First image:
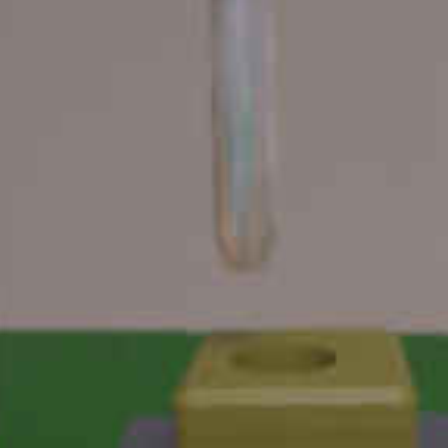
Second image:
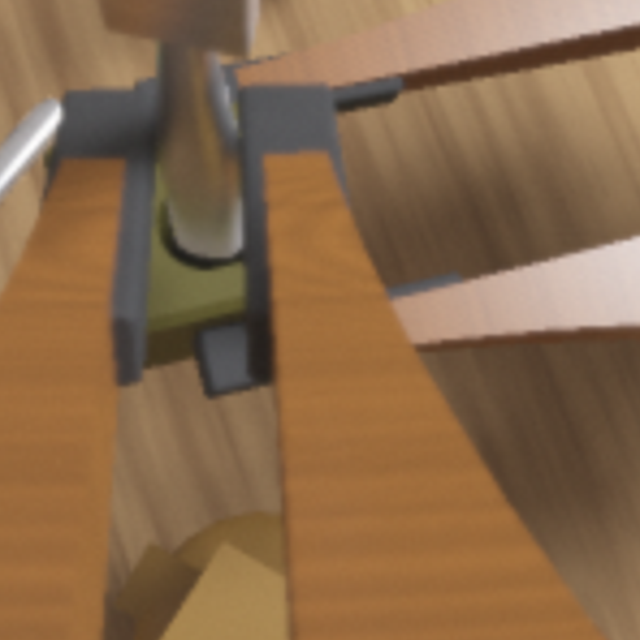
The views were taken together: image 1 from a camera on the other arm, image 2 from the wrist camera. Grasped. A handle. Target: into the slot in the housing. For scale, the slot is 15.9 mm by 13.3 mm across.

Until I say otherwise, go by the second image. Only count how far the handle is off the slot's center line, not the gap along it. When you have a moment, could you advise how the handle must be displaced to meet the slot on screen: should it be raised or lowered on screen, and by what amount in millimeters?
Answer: Raised, 4.9 mm
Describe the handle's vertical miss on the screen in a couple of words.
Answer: Too far down
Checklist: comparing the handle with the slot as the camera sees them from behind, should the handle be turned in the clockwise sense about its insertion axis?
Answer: No
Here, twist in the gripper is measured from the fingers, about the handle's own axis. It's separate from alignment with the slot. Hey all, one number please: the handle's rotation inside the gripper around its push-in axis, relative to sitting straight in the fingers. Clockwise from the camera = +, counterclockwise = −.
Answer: 14°
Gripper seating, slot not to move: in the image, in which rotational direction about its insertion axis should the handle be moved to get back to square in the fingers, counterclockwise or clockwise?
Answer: Counterclockwise
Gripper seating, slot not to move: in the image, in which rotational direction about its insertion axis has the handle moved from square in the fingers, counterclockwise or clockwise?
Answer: Clockwise
